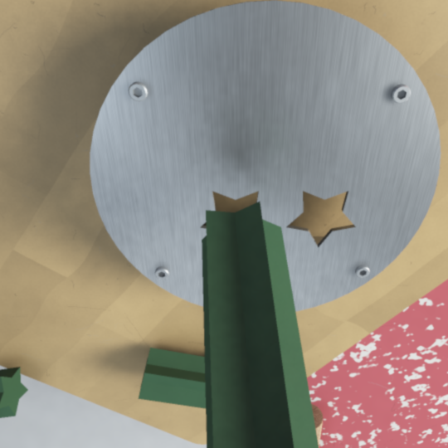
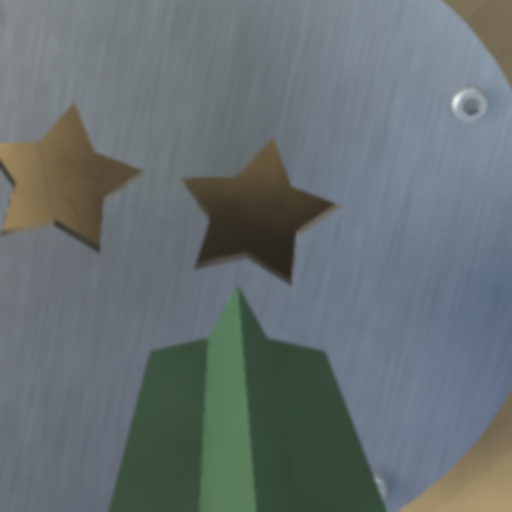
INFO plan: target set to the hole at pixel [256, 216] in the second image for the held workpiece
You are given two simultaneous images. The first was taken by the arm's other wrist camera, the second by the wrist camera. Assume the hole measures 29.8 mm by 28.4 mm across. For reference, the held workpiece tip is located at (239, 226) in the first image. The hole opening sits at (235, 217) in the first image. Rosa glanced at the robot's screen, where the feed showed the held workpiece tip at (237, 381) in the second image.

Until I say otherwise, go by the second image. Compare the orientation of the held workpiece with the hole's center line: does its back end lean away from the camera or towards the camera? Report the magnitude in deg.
21.8° towards
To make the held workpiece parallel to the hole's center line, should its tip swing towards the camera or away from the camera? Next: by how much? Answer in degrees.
21.8° towards
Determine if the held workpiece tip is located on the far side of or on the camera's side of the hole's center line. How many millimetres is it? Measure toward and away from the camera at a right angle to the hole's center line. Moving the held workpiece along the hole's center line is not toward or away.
13 mm to the far side
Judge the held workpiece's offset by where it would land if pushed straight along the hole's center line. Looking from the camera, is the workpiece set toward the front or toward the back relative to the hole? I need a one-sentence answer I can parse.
It is set toward the back.
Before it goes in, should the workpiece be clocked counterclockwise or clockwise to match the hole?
clockwise
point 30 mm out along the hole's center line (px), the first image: (235, 264)
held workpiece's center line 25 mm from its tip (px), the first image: (245, 295)
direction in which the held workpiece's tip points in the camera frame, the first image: [-0.09, -0.80, 0.60]
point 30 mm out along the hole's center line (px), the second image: (263, 316)
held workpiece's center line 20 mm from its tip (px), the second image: (240, 423)
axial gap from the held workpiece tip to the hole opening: 27 mm
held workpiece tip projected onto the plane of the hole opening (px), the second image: (235, 283)
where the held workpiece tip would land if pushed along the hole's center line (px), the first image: (238, 187)
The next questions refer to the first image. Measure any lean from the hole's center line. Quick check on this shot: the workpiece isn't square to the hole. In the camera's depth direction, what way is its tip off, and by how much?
Toward the camera, 21.5°
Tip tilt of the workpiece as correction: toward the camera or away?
As correction, the tip should be tilted 21.5° away from the camera.
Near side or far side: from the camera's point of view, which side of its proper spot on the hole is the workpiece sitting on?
Near side
